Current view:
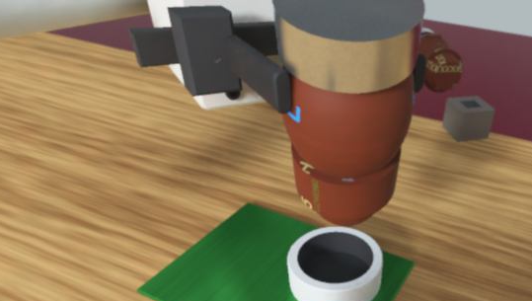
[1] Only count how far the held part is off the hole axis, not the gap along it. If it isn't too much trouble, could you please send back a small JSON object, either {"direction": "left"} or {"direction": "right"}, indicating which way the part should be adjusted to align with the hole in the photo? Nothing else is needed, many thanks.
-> {"direction": "left"}
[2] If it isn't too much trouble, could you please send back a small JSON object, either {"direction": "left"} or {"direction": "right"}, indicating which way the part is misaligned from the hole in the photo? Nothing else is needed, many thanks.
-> {"direction": "right"}
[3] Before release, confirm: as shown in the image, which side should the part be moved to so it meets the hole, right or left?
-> Left
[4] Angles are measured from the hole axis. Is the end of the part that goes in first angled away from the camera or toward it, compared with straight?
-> away
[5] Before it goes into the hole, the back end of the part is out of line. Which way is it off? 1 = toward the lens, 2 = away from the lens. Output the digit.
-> 1
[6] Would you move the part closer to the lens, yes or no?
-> Yes
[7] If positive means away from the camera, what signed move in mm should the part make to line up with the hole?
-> -2.4 mm
